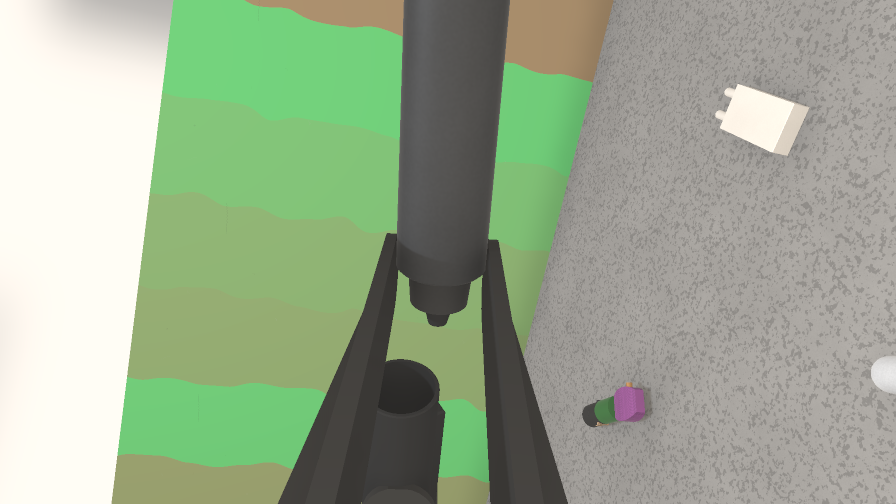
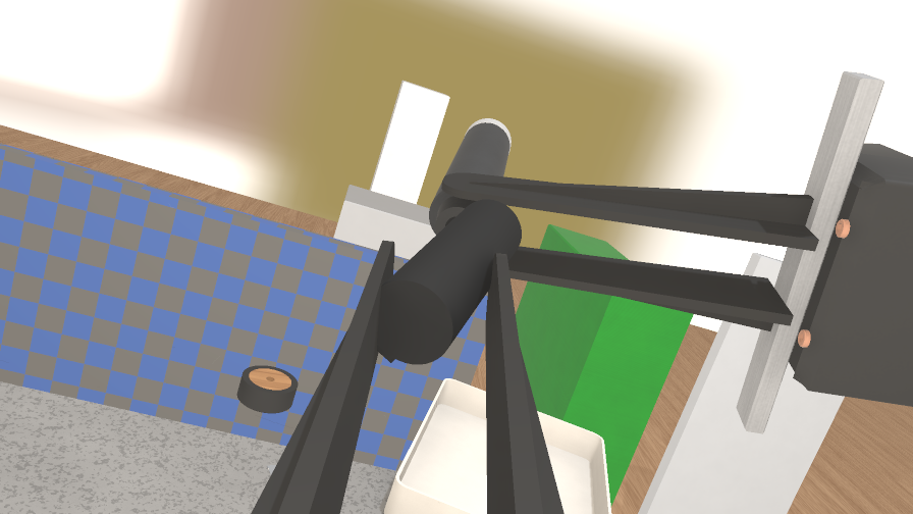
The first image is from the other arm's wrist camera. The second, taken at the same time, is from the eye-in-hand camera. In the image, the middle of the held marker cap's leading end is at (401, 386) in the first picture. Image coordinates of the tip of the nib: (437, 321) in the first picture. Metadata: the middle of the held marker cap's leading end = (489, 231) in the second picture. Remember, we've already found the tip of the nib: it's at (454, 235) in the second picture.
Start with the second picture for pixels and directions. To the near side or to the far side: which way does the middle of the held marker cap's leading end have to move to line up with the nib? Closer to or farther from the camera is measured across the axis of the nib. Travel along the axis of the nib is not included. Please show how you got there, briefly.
The second picture: leading end at (489, 231), nib at (454, 235)
The first picture: leading end at (401, 386), nib at (437, 321)
Let g be the gap along the axis, d the offset away from the second picture's camera, and s the offset to the right in the second picture
s ≈ 8.8 mm
In the second picture it looks -4.1 mm out along the axis: 0.39 g + 0.92 d - 0.05 s = -4.1
In the first picture it looks 15.0 mm out along the axis: 0.86 g - 0.08 d + 0.51 s = 15.0
Solving: g = 11.4 mm, d = -8.8 mm
Answer: Far side
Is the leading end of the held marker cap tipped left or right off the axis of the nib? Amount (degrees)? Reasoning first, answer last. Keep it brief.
Leading end at (489, 231)
50 mm back along its center line: (421, 309)
If it were straight, that would be at (468, 323)
The difference has a component of 49.0 px left
At about 5.06 px/mm, that's 49.0 / 5.06 = 9.7 mm
Its back end leans asin(9.7 / 50) = 11° that way, so its leading end points right
Answer: Right, 11 deg
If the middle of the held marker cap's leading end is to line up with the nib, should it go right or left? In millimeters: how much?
Left, 8.8 mm
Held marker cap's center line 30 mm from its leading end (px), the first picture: (397, 468)
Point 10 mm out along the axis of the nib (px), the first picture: (435, 357)
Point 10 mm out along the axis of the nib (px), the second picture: (450, 248)
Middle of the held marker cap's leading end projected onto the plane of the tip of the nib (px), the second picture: (492, 216)
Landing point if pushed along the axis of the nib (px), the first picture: (402, 343)
